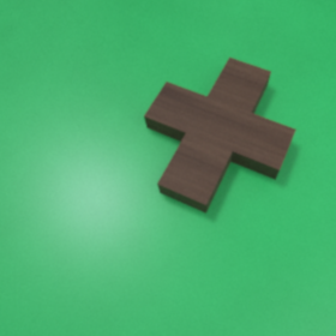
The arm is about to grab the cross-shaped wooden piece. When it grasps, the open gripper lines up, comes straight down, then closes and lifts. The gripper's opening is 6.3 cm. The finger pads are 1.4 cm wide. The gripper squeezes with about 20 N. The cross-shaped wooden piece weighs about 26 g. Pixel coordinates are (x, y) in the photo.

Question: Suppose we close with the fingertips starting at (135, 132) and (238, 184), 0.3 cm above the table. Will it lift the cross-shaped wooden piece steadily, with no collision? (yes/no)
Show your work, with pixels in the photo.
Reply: Way in: clear.
The fingers overlap it by 0.9 cm from their tips.
Width at the pads: 2.6 cm
Once gripped, the pads press on it head-on.
Weight: about 26 g
Center of mass: (218, 128), 2.3 cm horizontally from the middle of where it's gripped
The pads can hold that.
Answer: yes
